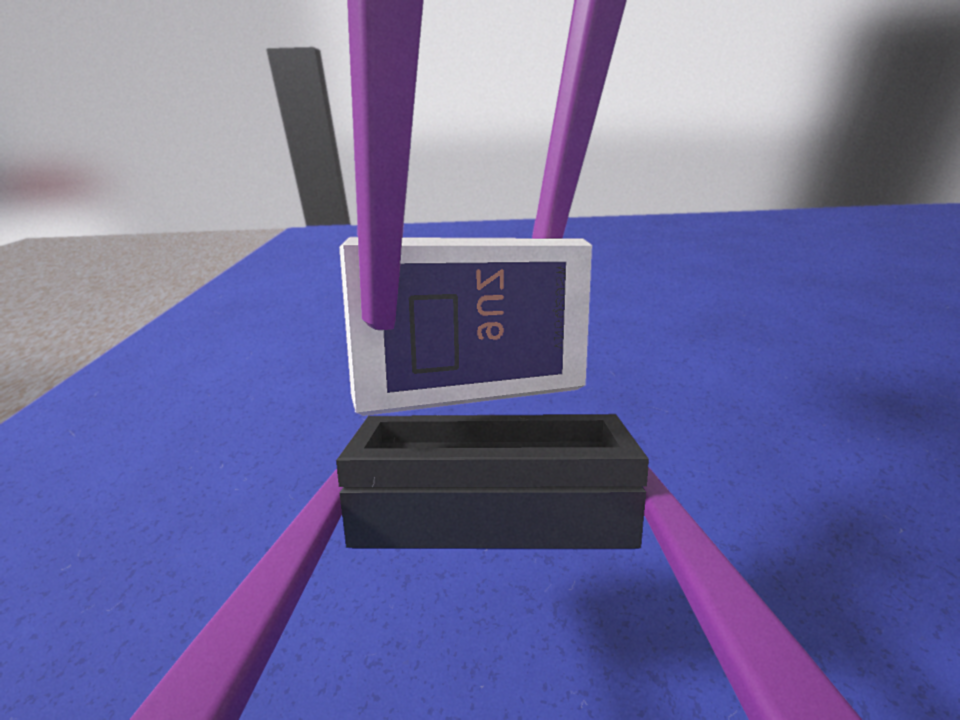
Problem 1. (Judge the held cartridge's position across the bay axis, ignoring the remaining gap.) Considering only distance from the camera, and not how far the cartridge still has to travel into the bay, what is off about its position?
It is too far from the camera

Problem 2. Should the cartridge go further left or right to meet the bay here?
right

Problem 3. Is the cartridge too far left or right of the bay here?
left

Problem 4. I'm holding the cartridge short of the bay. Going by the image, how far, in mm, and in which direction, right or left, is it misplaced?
4.4 mm, left

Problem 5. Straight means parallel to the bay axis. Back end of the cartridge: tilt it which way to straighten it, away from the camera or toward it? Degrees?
Toward the camera, 2°
